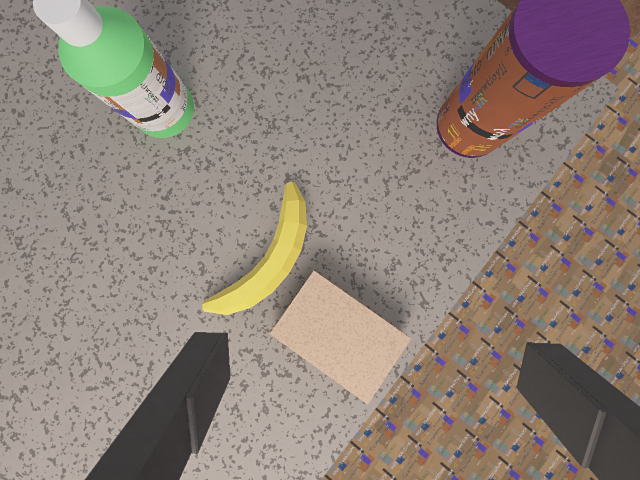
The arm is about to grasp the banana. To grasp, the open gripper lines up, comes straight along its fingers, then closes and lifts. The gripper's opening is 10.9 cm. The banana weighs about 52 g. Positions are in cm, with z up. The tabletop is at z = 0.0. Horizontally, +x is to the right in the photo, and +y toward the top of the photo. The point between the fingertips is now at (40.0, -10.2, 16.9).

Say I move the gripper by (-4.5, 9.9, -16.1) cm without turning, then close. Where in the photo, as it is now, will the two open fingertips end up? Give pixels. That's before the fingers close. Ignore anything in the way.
(235, 194) and (354, 197)

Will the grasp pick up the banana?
Yes

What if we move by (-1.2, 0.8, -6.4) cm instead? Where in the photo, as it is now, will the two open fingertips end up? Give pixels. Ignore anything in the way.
(242, 309) and (429, 315)

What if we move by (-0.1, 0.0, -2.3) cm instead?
(241, 340) and (484, 348)
